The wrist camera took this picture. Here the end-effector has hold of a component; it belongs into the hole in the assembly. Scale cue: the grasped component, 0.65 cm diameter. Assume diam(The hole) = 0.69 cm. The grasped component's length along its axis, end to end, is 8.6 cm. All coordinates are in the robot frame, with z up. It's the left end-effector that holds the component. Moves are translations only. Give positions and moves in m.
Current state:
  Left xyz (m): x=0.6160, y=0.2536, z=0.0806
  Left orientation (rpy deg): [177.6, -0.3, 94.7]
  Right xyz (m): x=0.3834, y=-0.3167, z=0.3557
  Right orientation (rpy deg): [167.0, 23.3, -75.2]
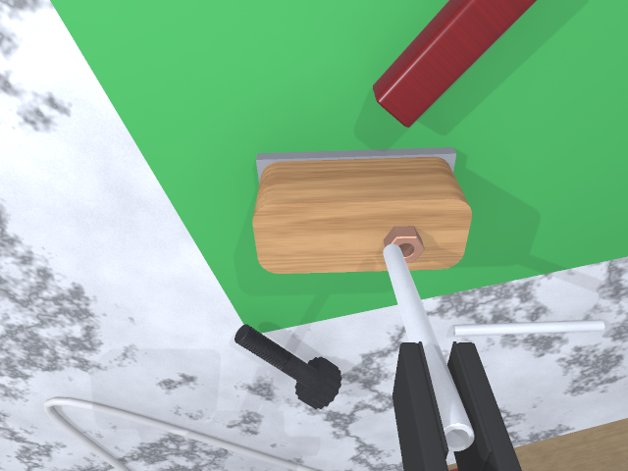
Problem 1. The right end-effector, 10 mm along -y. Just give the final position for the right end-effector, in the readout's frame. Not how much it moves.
x=0.3834, y=-0.3267, z=0.3557

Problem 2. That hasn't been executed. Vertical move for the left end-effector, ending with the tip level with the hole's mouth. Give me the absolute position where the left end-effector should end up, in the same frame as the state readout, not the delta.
x=0.6160, y=0.2536, z=0.0729
